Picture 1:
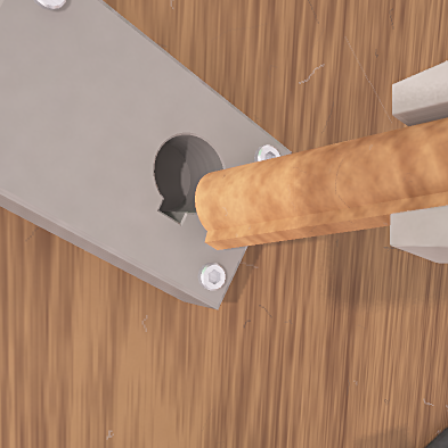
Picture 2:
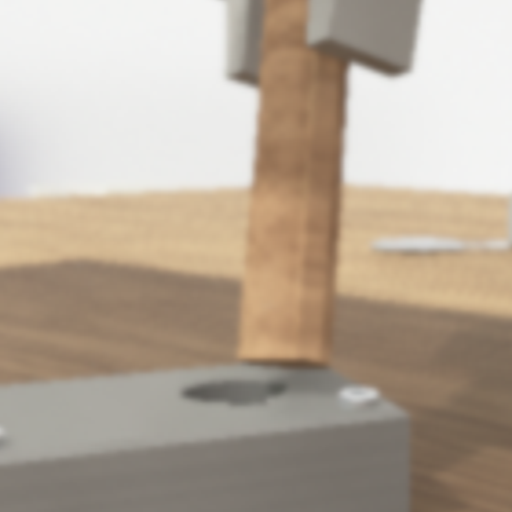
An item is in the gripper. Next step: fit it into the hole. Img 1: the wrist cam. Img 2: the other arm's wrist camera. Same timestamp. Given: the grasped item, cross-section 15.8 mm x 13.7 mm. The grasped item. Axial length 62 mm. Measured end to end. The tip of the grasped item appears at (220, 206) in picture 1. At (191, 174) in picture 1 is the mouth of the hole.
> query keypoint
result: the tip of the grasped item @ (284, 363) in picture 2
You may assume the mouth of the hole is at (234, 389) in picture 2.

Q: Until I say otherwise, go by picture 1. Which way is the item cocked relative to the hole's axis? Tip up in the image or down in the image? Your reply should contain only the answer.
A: Down
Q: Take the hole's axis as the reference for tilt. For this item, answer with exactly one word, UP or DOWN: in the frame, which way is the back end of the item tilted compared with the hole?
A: UP
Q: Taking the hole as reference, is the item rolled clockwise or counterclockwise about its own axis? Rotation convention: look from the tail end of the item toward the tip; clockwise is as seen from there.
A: Counterclockwise
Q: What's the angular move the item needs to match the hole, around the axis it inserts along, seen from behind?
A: 4 degrees clockwise
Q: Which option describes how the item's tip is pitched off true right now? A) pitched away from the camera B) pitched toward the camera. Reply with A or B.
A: B
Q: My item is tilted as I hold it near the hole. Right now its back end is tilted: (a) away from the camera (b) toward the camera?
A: a
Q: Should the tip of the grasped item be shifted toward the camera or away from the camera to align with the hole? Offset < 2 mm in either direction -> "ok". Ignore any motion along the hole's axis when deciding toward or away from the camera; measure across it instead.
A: Toward
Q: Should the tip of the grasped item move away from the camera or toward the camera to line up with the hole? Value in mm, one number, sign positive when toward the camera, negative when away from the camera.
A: 3.9
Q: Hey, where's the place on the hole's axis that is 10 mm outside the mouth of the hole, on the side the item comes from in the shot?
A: (215, 172)
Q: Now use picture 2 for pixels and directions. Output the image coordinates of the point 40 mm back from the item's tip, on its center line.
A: (303, 104)
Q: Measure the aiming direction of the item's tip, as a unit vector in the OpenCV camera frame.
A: [-0.05, 0.99, -0.15]
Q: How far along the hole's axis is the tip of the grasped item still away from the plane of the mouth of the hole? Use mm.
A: 3.9 mm
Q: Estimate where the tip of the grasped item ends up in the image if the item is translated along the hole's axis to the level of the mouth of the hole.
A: (285, 389)
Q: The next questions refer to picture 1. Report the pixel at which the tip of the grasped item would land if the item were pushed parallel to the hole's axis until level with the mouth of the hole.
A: (211, 206)
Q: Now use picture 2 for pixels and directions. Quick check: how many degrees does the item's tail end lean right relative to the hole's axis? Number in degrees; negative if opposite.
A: 6
